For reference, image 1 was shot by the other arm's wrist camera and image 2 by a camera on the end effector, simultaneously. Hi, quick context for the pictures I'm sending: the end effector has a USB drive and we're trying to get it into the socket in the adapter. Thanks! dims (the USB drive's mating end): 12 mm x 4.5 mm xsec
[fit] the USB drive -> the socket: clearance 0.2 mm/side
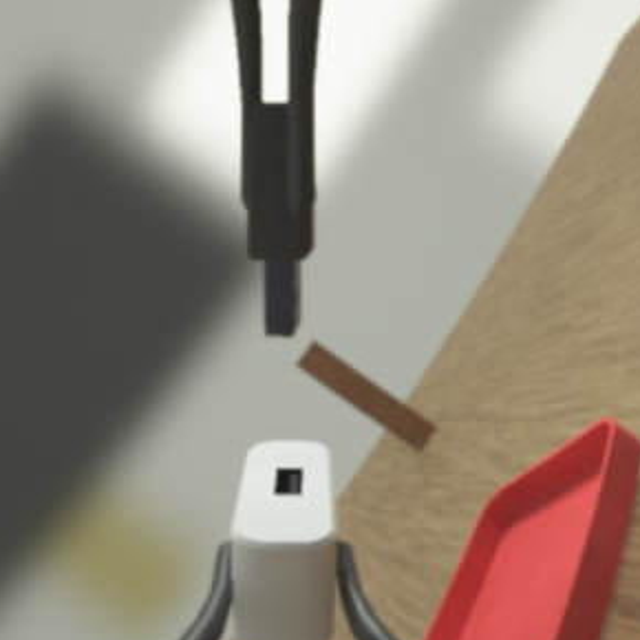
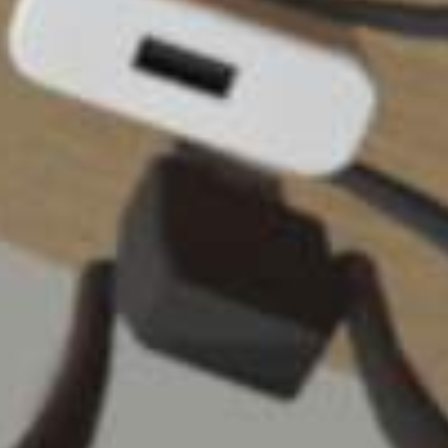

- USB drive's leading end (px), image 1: (283, 329)
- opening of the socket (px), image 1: (288, 480)
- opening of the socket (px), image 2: (184, 68)
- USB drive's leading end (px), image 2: (219, 174)
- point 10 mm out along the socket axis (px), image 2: (185, 95)
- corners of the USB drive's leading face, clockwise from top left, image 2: (175, 132), (283, 178), (263, 214), (155, 169)
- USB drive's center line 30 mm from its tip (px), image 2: (230, 311)
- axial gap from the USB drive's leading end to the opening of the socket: 28 mm
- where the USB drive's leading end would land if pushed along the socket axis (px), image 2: (214, 85)
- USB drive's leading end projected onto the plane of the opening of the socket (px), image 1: (283, 489)
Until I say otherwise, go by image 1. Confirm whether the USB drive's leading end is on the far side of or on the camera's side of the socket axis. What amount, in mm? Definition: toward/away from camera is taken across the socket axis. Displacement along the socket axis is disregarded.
camera's side, 4 mm
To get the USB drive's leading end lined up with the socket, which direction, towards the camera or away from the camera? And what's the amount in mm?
away, 4 mm
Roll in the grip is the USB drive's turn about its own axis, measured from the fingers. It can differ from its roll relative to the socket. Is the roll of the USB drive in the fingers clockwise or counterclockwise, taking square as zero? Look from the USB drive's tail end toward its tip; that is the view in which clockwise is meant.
clockwise
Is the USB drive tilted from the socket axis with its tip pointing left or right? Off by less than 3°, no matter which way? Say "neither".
neither
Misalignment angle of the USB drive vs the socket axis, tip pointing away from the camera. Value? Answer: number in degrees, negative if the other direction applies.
0.3
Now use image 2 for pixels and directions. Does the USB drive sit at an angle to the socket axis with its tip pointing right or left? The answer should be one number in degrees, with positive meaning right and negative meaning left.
-0.3
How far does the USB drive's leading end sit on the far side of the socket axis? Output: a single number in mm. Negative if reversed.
2
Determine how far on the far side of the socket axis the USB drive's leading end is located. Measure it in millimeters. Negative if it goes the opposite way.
2
